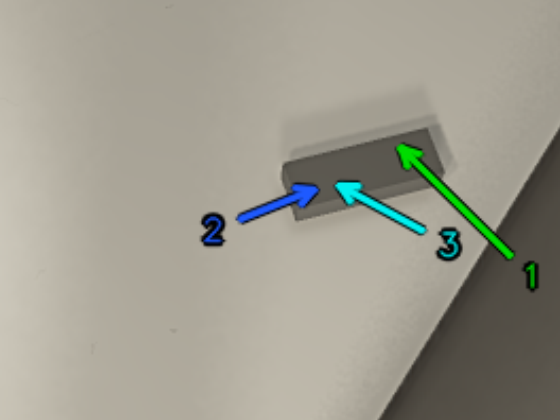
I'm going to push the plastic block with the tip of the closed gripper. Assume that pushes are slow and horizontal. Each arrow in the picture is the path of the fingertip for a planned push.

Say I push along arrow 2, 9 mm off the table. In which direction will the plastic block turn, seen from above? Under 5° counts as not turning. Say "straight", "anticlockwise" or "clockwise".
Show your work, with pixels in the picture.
The push goes from (240, 218) to (314, 189).
In the picture, it goes mostly right.
The center of mass is at (361, 174).
The push's line passes through the center of mass.
Pushing right, through the center of mass, slides it with almost no turn.
Answer: straight
